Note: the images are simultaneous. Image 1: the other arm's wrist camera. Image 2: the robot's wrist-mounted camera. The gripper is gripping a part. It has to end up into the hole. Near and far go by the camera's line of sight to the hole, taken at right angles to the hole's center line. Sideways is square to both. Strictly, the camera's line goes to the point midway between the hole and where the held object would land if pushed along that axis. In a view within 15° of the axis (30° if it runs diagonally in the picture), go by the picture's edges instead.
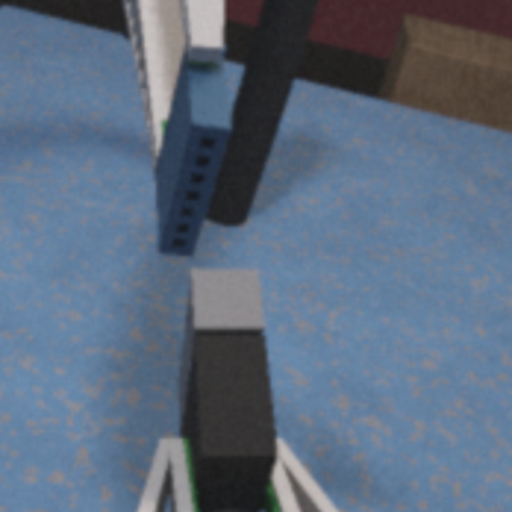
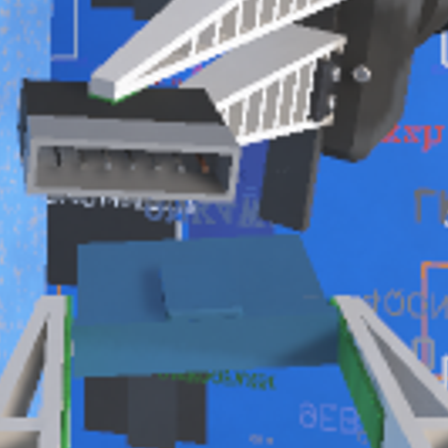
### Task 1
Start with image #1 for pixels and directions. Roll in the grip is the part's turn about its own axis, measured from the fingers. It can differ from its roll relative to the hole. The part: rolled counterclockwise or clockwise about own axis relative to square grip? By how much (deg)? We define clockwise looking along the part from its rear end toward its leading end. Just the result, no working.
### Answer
counterclockwise, 3°
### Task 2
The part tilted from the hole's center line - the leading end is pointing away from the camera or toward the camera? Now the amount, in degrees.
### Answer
toward, 6°
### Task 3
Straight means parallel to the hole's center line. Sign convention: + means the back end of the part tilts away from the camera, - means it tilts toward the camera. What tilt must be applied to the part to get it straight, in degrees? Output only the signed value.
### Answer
-6
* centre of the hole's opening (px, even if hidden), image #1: [214, 331]
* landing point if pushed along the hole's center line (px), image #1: [199, 316]
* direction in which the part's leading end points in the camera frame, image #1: [0.00, 0.67, -0.74]
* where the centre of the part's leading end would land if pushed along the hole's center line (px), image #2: [159, 187]
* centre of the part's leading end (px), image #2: [189, 259]
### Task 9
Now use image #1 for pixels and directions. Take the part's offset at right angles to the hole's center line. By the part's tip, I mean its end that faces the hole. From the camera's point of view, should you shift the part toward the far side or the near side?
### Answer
The far side
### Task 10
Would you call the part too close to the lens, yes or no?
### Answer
Yes
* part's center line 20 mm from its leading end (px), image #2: [203, 333]
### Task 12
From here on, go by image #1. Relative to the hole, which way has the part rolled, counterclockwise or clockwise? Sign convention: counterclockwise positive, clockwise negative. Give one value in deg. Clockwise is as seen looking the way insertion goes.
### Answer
8
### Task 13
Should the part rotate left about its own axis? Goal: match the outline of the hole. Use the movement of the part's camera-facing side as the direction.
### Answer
yes
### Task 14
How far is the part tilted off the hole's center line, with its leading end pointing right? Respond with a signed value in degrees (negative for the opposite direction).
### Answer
0
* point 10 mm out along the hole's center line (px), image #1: [211, 280]
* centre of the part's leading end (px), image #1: [192, 195]
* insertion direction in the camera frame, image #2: [-0.15, -0.22, 0.96]
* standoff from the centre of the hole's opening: 25 mm
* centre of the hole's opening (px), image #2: [134, 170]
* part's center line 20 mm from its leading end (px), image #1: [187, 122]
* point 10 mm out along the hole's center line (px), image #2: [144, 196]
